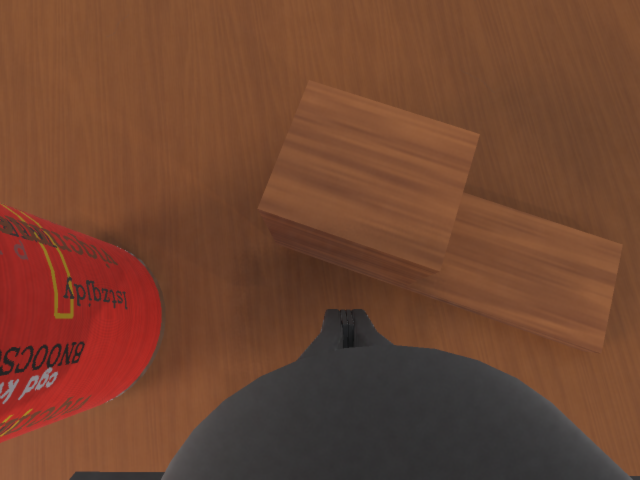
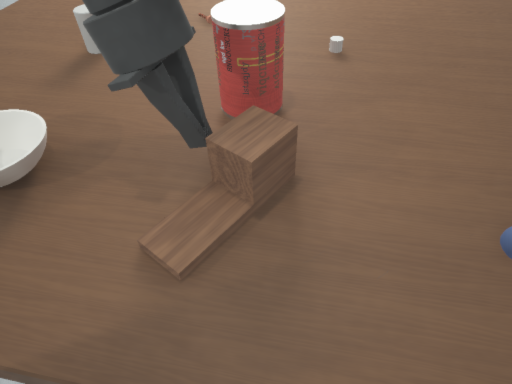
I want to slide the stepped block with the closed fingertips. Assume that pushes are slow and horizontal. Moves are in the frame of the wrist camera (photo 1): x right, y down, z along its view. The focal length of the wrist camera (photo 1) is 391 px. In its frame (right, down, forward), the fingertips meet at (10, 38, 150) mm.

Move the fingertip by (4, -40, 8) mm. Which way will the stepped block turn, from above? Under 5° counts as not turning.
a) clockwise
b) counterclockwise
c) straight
a

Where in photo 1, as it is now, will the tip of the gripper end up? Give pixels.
(352, 233)

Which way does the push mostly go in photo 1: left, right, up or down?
up
